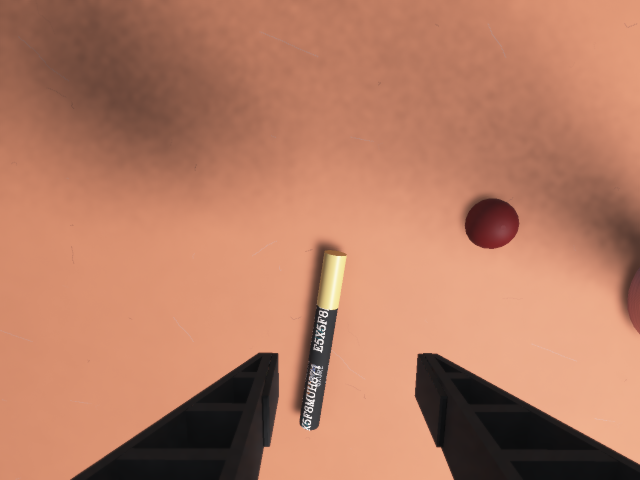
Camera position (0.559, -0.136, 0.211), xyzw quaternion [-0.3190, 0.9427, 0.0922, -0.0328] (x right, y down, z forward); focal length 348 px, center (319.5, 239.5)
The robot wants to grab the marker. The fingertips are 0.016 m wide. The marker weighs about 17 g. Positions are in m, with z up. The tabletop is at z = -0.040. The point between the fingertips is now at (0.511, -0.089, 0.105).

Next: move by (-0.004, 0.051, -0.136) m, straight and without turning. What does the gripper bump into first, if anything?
The marker

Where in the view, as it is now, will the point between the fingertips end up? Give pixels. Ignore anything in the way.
(294, 321)

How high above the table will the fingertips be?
0.009 m
